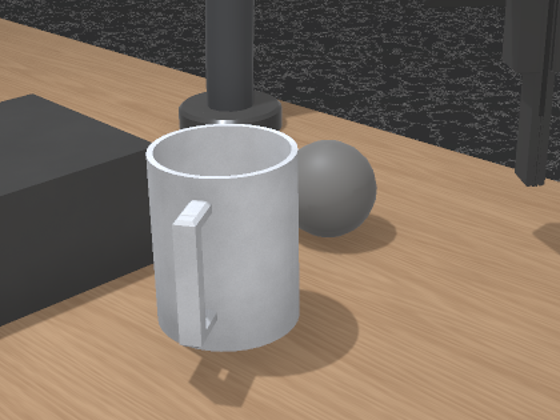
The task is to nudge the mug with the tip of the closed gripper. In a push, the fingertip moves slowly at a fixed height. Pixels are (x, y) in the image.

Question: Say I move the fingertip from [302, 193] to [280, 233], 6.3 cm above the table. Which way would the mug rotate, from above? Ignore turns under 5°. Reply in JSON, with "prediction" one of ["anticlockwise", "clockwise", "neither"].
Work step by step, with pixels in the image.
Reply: In the image, it goes mostly down.
The center of mass is at [223, 250]. Projected to the push's height, it's at [221, 220].
The push's line passes right of the center of mass.
Pushing down, right of the center of mass, turns it clockwise.
Answer: {"prediction": "clockwise"}
